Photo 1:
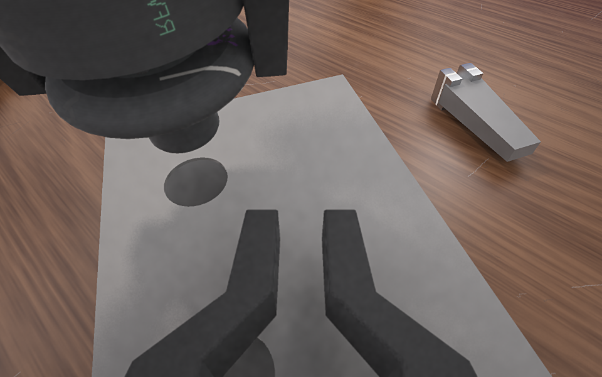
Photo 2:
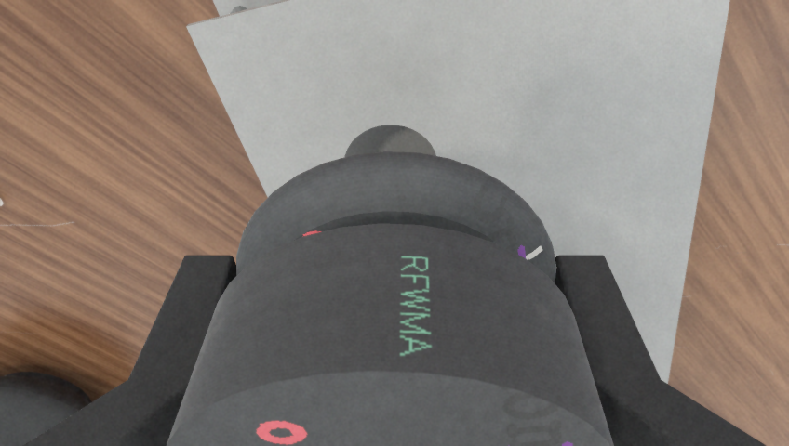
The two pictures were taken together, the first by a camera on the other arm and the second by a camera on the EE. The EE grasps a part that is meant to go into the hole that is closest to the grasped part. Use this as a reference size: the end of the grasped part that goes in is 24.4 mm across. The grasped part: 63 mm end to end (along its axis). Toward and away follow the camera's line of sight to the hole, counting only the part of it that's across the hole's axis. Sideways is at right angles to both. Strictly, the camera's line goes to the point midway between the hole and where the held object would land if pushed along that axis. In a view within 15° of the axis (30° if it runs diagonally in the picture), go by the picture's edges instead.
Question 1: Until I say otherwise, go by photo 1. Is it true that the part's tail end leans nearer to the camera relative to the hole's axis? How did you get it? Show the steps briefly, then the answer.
If it were straight, the part would be seen about 51° from end-on
It's seen about 50° from end-on
Its tail end leans 51 - 50 = 1° nearer to the camera, so its tip points further from the camera
Final answer: Yes

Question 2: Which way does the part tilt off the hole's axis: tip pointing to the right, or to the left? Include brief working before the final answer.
Tip at (185, 128)
30 mm back along its center line: (150, 50)
If it were straight, that would be at (153, 48)
The difference has a component of 3.9 px to the left
At about 3.71 px/mm, that's 3.9 / 3.71 = 1.1 mm
Its tail end leans asin(1.1 / 30) = 2° that way, so its tip points to the right
Final answer: Right

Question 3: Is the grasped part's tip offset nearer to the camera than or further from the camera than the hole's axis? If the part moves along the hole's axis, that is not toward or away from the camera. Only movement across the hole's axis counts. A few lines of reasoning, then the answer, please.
Photo 1: tip at (185, 128), hole at (196, 180)
Photo 2: tip at (397, 197), hole at (390, 166)
Let g be the gap along the axis, d the offset away from photo 1's camera, and s the offset to the right in photo 1
s ≈ 3.8 mm
In photo 1 it looks 18.1 mm out along the axis: 0.68 g + 0.73 d - 0.01 s = 18.1
In photo 2 it looks 6.8 mm out along the axis: 0.54 g - 0.78 d - 0.33 s = 6.8
Solving: g = 21.7 mm, d = 4.7 mm
Final answer: Further

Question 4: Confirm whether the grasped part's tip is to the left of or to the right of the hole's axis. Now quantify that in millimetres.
Right, 3.8 mm

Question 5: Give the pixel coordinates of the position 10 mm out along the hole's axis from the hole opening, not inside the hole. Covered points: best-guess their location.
(188, 163)

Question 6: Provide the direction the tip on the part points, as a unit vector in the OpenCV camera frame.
[0.05, 0.58, 0.81]

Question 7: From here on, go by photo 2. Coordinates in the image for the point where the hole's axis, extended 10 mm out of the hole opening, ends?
(390, 188)

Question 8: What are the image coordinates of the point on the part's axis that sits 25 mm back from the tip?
(395, 279)

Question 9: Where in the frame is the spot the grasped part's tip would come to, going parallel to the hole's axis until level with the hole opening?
(397, 147)

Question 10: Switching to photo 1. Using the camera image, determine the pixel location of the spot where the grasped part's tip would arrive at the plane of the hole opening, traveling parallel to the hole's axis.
(201, 169)

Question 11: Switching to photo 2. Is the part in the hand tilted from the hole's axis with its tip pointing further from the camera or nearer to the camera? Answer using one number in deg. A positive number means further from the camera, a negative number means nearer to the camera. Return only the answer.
-2

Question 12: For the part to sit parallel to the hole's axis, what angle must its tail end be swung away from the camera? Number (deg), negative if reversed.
-2
